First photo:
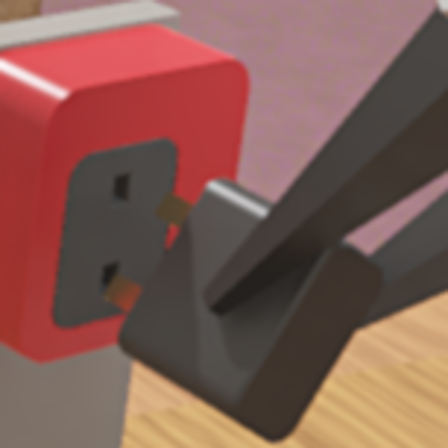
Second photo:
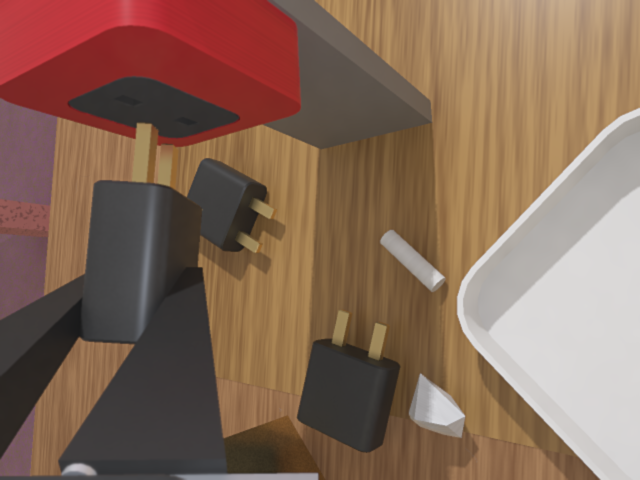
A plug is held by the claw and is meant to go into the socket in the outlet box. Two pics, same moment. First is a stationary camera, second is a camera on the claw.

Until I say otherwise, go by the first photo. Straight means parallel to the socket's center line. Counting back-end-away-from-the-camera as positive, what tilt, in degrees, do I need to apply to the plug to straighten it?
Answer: 7 degrees
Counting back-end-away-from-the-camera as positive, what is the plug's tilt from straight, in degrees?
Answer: -7 degrees
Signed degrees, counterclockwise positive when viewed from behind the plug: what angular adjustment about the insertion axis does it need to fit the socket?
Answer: +33
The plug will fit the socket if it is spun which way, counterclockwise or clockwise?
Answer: counterclockwise
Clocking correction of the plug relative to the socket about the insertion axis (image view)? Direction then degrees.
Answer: CCW 33 deg
